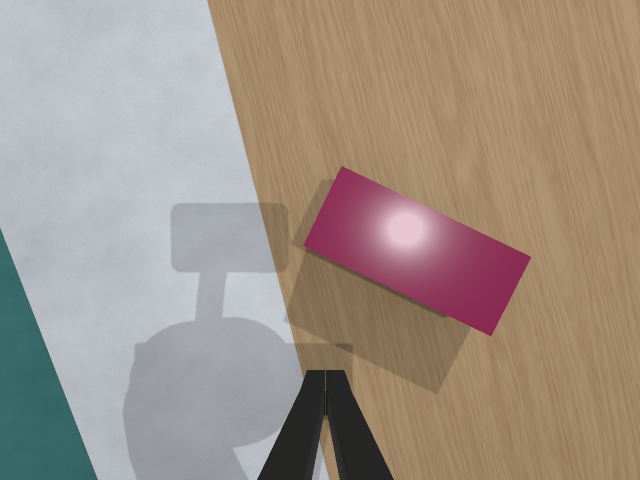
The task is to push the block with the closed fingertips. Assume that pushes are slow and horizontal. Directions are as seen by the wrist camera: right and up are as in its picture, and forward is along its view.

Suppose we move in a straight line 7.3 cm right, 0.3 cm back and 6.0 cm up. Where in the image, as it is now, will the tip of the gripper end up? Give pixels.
[463, 270]

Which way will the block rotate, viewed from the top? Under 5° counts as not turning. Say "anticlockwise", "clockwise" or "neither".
anticlockwise
